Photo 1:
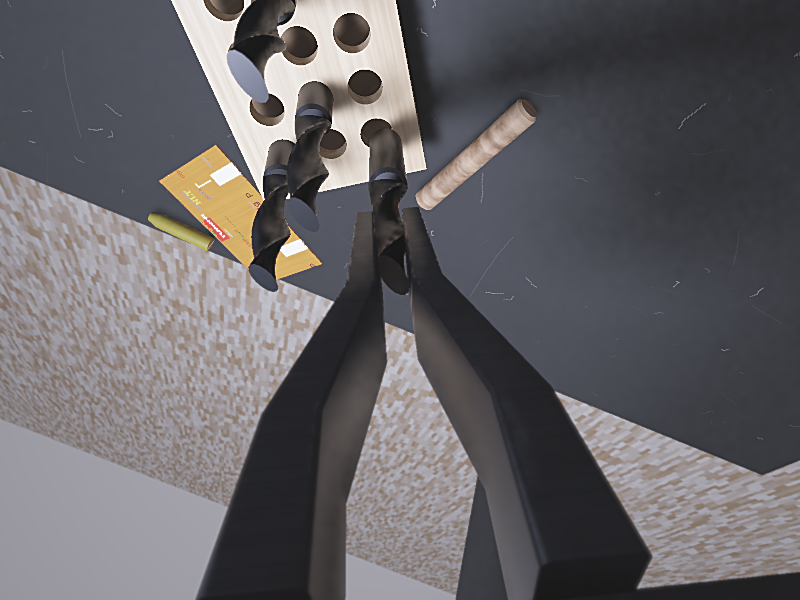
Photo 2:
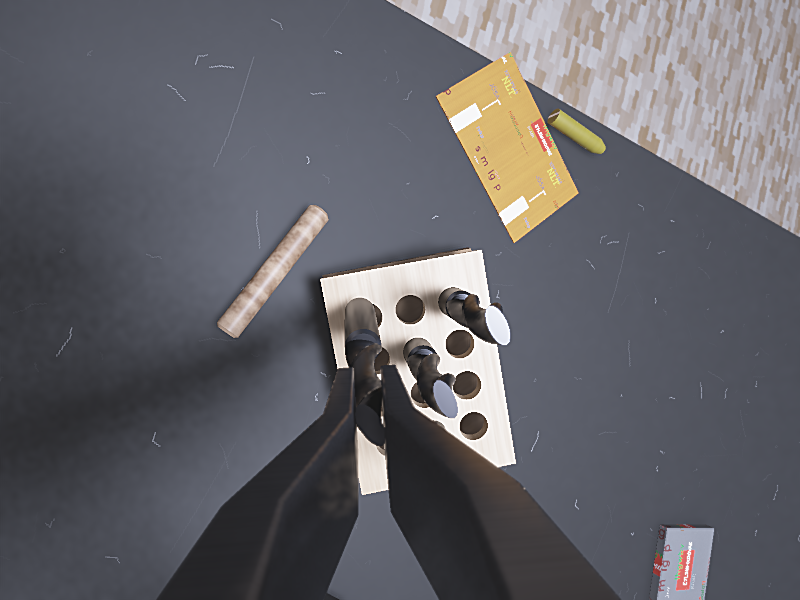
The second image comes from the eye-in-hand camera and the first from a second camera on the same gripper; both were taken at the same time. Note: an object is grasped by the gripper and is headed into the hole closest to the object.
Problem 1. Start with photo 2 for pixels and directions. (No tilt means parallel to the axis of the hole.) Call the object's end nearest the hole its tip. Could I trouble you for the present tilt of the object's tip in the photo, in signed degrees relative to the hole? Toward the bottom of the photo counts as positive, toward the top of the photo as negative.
-10°

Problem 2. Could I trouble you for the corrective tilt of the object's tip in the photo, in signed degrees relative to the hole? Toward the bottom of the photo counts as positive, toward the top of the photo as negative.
+10°
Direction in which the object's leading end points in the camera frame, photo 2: [-0.10, -0.26, 0.96]

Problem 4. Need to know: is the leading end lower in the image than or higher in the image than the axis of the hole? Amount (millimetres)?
Higher, 3 mm

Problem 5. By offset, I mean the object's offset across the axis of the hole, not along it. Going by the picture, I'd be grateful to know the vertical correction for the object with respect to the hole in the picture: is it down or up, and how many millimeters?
Down, 3 mm
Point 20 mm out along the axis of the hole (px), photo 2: (368, 324)
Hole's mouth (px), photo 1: (376, 134)
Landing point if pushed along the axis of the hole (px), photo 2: (359, 310)
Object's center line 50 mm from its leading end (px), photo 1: (388, 196)
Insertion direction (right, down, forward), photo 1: [-0.07, -0.70, 0.71]
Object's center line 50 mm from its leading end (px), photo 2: (364, 355)
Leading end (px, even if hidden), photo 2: (359, 311)
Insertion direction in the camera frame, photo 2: [-0.08, -0.09, 0.99]

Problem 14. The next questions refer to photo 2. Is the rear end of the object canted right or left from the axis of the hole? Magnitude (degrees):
Right, 1 deg
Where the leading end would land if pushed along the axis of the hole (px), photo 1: (385, 140)
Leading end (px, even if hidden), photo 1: (385, 143)
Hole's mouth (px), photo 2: (367, 317)
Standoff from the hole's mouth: 2 mm
